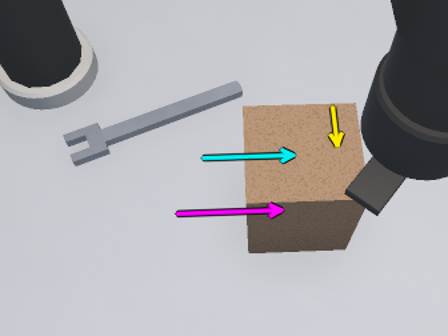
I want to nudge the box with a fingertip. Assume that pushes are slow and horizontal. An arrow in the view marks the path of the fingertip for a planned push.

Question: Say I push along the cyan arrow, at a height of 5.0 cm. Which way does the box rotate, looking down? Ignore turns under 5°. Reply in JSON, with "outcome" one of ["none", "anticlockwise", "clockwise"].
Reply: {"outcome": "clockwise"}
